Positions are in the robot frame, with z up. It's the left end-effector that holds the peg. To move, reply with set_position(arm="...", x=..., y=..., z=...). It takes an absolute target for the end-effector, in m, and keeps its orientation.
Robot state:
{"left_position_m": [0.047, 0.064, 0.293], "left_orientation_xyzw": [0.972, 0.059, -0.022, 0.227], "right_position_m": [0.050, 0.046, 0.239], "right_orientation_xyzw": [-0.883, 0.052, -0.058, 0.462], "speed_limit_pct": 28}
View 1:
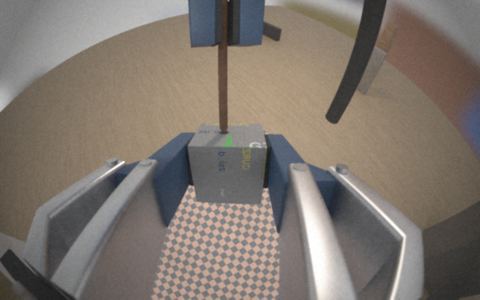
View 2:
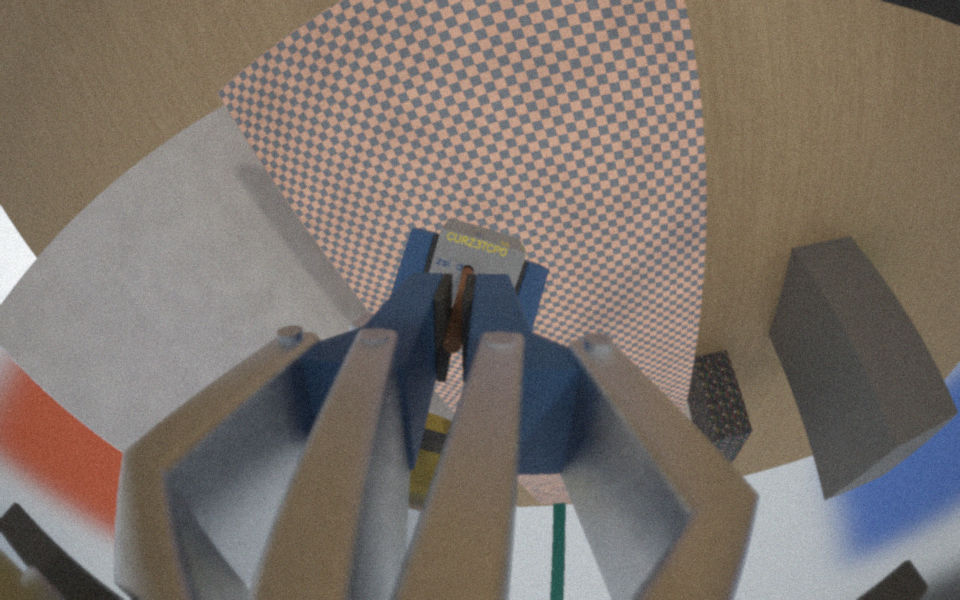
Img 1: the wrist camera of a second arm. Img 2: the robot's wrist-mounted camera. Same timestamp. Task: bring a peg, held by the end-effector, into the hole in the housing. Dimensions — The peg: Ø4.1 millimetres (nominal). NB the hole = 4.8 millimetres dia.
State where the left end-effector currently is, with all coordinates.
[0.047, 0.064, 0.293]
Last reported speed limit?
28%
